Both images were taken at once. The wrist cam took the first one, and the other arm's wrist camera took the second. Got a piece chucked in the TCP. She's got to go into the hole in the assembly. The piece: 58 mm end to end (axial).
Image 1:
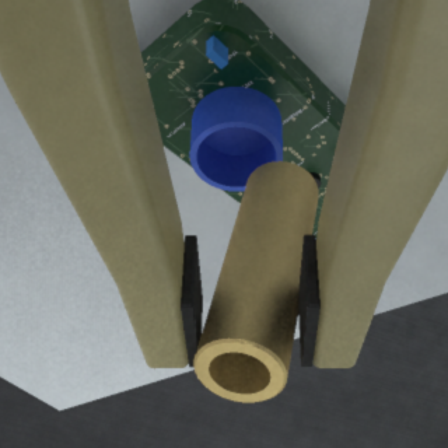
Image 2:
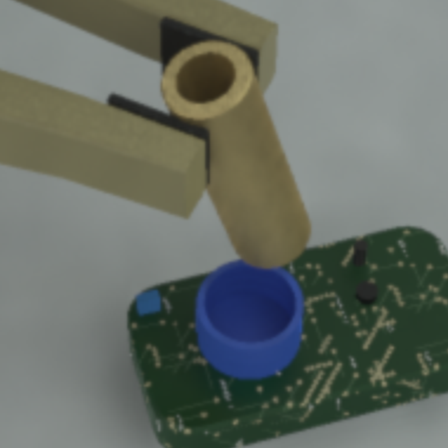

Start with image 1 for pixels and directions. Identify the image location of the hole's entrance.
(236, 158)

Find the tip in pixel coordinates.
(282, 193)

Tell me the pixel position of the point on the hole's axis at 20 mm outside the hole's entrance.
(235, 217)

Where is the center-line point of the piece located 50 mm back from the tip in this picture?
(247, 341)

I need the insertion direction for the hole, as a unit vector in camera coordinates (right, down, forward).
[0.01, -0.83, 0.56]

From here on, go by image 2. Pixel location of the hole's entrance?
(250, 303)

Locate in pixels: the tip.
(271, 232)

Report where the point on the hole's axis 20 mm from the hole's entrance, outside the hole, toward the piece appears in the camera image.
(252, 252)

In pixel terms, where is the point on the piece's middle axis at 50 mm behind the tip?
(216, 103)

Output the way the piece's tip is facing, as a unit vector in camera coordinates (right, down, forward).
[0.24, 0.53, 0.82]

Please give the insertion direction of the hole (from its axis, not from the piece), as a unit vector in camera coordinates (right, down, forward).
[0.00, 0.60, 0.80]

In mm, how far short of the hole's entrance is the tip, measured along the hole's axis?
13 mm

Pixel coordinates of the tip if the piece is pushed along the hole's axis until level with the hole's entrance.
(269, 264)

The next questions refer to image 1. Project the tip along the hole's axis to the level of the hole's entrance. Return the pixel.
(280, 156)

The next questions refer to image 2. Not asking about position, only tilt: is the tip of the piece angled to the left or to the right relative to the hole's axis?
right

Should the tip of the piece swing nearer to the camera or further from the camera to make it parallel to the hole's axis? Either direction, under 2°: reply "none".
nearer

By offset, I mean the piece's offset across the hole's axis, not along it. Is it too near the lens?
No

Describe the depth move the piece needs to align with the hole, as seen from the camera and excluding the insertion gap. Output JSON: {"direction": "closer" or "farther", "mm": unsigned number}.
{"direction": "closer", "mm": 10}

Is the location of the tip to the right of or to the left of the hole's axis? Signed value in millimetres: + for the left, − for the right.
-4

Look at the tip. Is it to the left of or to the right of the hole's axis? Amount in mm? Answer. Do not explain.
right, 4 mm

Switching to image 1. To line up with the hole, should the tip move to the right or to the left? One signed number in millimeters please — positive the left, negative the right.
11

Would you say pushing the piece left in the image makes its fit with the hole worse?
No
